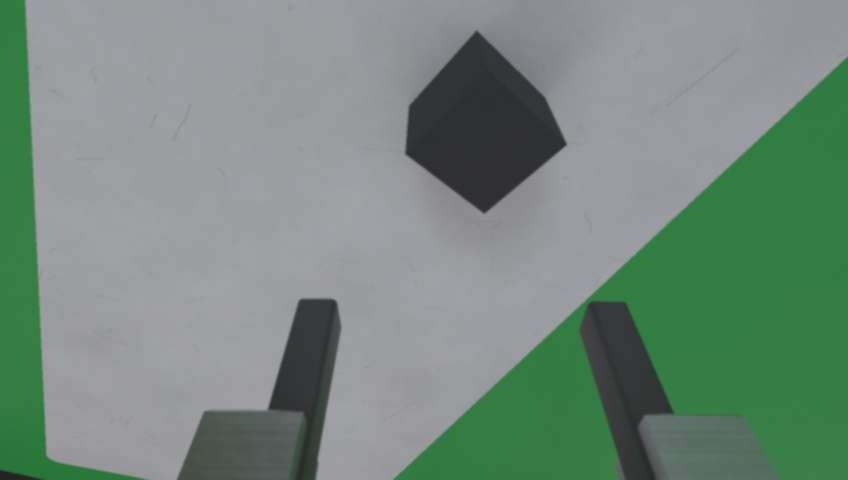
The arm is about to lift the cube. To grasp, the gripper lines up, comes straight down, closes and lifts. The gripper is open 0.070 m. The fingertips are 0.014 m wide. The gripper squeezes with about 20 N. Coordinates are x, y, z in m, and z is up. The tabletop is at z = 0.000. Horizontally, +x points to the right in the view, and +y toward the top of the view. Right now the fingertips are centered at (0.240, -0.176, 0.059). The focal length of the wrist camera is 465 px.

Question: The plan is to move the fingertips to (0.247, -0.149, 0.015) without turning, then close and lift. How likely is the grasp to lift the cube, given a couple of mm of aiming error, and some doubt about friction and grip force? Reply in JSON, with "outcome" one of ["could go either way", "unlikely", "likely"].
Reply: {"outcome": "unlikely"}

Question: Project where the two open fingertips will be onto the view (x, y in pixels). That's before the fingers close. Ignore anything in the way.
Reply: (370, 156) and (588, 158)

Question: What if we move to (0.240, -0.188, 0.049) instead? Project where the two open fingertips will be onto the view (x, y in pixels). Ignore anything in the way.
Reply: (348, 316) and (566, 318)
